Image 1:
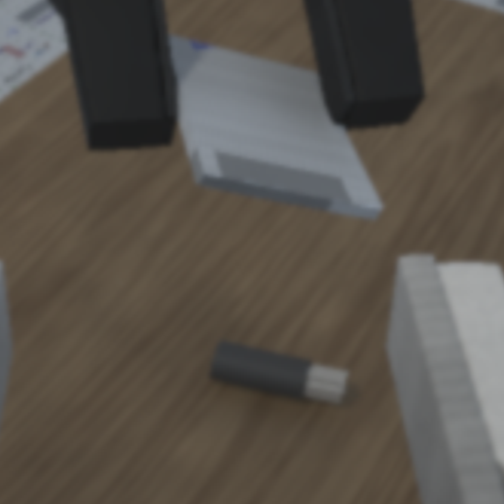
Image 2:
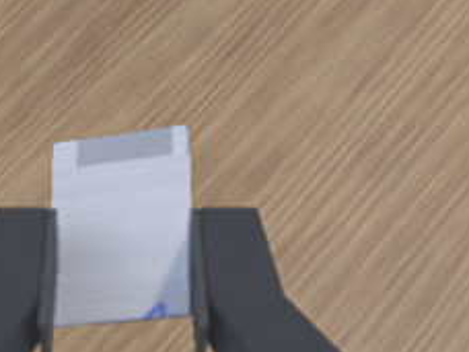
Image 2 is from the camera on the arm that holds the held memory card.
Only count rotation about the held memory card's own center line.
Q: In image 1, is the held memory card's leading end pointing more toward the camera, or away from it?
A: toward
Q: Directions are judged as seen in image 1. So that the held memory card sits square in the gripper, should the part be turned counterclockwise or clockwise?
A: counterclockwise
